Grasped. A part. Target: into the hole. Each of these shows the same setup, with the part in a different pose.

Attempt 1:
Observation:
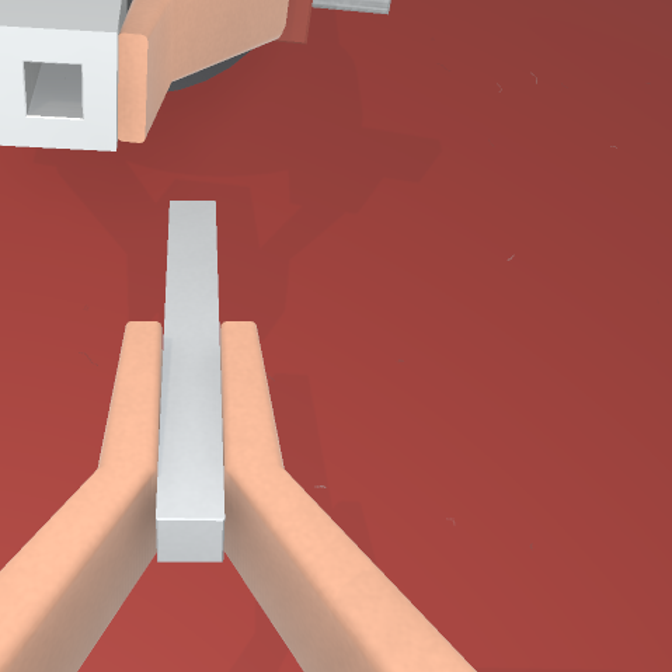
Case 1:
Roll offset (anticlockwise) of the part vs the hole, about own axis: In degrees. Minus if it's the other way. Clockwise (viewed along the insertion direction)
+3
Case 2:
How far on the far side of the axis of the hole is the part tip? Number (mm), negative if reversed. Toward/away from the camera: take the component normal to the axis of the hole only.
+18
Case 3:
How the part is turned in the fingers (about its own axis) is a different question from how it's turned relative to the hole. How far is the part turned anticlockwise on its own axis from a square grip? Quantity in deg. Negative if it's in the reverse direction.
0
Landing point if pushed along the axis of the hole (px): x=192, y=215
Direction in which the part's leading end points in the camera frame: [0.00, -0.65, 0.76]

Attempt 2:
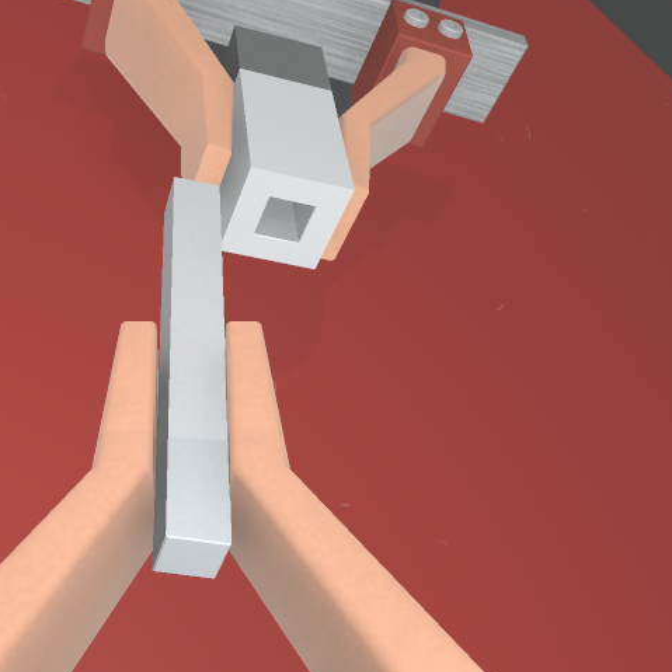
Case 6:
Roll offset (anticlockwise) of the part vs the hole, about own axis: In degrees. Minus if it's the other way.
+2
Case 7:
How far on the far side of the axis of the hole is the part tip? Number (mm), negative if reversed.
-13
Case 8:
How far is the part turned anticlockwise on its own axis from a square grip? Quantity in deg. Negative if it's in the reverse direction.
-13
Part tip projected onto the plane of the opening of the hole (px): x=190, y=167
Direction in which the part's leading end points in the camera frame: [0.00, -0.72, 0.69]

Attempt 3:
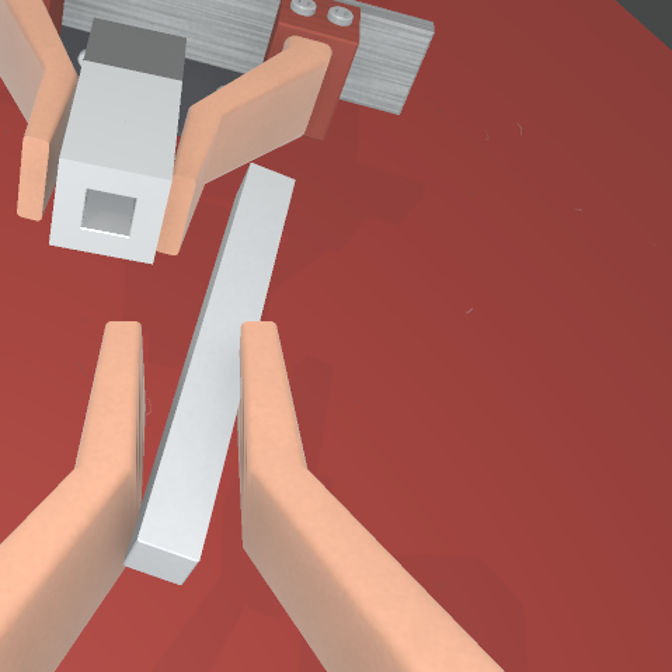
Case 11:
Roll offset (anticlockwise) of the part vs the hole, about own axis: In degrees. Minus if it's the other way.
-5
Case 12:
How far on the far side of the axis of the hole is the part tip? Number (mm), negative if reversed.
-13
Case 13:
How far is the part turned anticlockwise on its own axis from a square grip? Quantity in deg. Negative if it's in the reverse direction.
-16
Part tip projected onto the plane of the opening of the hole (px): x=265, y=163
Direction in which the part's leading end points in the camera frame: [0.22, -0.76, 0.61]

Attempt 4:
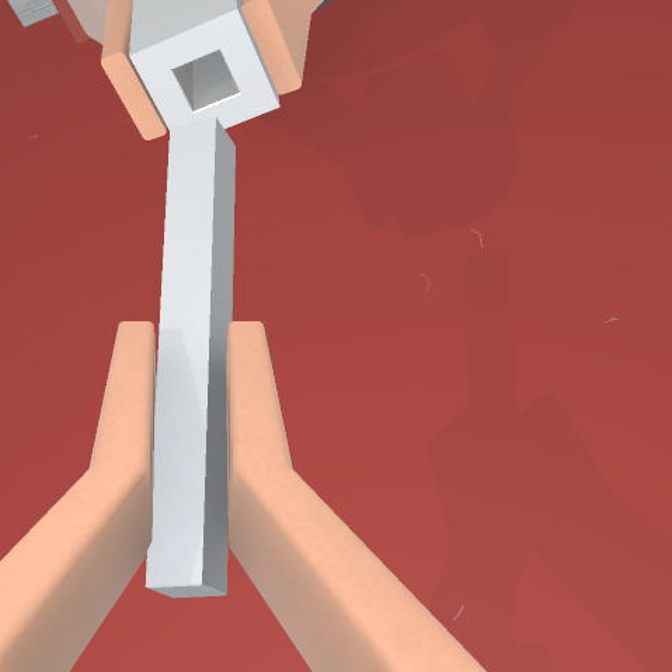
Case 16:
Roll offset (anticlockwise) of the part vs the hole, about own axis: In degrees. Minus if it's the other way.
0
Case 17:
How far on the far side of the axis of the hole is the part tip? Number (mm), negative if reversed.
-2
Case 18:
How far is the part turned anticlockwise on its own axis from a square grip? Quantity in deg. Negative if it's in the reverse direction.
+25
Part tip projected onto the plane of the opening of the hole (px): x=201, y=71
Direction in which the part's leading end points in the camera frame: [0.03, -0.92, 0.39]
